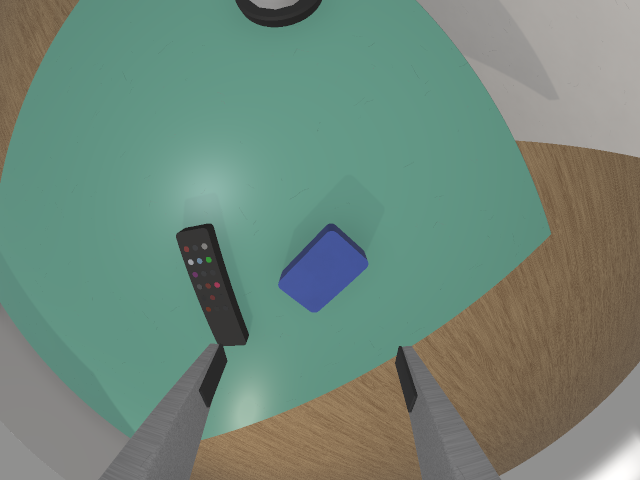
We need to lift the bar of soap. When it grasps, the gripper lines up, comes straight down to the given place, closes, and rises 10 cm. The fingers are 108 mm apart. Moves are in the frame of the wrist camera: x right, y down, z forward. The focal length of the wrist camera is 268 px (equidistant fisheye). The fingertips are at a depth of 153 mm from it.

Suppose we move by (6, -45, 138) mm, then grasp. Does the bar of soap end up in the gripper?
Yes

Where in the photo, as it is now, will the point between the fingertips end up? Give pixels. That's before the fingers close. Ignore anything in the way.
(319, 264)

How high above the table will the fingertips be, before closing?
4 mm
